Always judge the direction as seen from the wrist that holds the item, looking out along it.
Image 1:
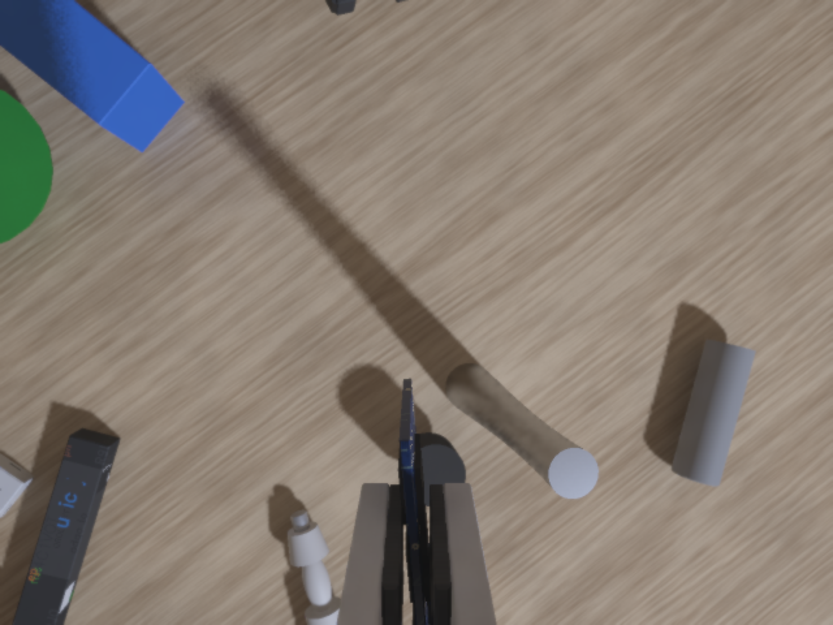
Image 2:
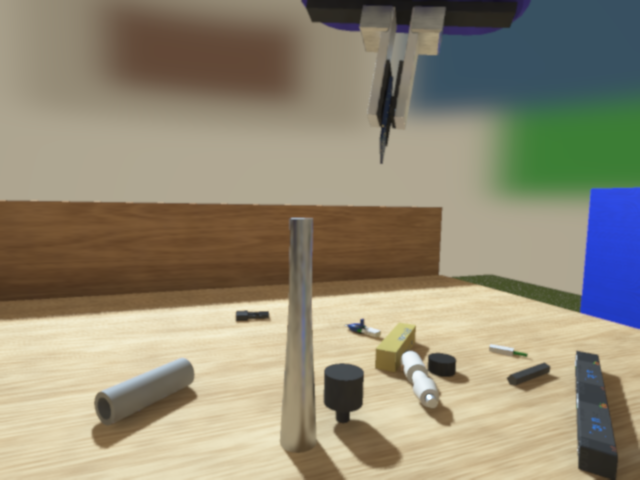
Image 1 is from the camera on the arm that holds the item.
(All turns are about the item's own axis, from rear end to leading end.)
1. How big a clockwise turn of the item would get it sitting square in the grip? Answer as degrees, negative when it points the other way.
5
